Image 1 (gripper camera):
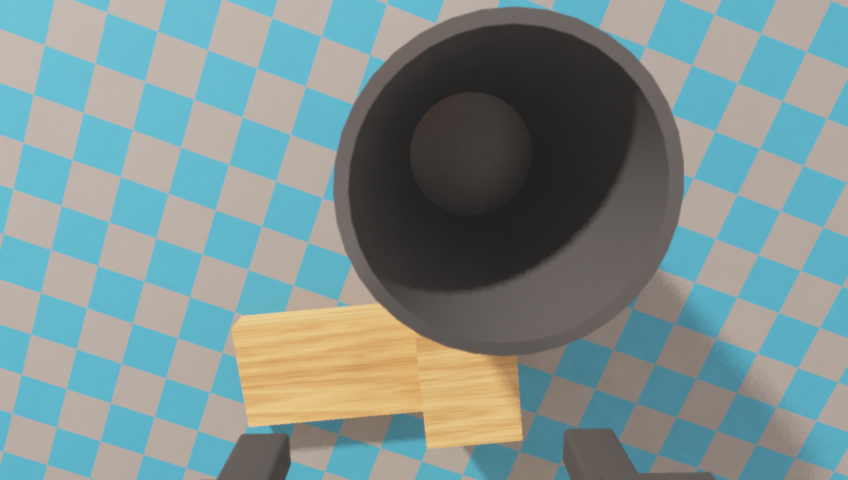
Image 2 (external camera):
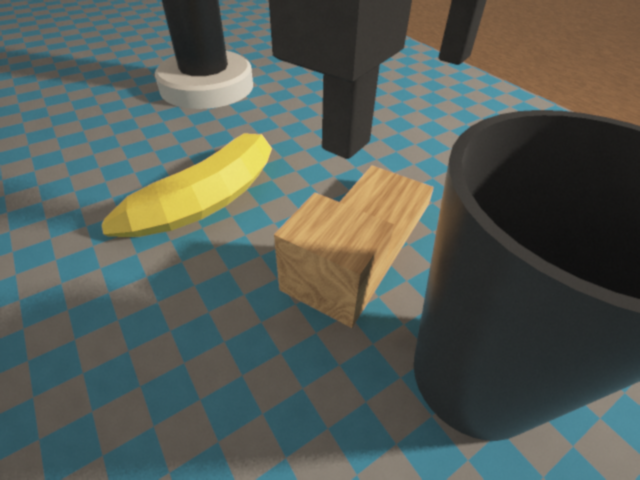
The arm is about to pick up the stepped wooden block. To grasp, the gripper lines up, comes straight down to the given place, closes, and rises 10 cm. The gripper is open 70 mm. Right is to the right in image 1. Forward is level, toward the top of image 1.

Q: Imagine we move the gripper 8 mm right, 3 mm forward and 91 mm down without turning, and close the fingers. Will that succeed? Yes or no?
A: Yes

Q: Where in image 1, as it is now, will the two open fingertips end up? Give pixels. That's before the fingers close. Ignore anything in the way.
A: (357, 316) and (530, 313)

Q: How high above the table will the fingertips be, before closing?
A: 18 mm

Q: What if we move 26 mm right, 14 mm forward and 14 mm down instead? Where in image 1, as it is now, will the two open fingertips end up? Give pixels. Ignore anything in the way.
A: (393, 373) and (646, 369)

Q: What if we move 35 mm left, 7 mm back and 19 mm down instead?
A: (187, 434) and (427, 430)

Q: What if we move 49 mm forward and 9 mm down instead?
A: (289, 255) and (563, 251)

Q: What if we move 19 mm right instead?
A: (362, 448) and (634, 444)

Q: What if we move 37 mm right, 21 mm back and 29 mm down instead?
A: (431, 456) and (654, 452)

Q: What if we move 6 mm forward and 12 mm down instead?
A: (299, 406) and (553, 402)
